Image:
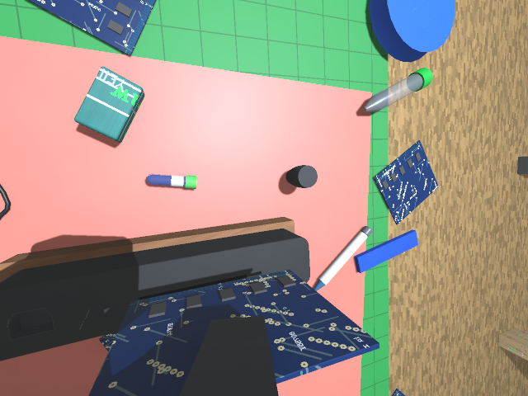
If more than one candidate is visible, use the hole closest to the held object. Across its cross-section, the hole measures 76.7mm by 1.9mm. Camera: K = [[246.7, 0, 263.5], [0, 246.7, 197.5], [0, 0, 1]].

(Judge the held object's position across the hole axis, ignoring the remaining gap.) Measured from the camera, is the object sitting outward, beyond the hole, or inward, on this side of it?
Inward
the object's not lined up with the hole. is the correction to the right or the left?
to the left
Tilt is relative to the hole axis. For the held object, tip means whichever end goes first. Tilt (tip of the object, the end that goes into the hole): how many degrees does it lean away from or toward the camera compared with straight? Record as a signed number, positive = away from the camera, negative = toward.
2°
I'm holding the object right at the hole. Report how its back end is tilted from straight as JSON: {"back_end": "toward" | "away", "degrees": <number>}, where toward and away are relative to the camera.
{"back_end": "toward", "degrees": 2}
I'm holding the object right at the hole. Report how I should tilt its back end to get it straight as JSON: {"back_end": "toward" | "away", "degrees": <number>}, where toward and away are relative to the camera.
{"back_end": "away", "degrees": 2}
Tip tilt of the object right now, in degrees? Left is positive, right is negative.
-2°
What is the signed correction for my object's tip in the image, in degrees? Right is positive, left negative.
-2°
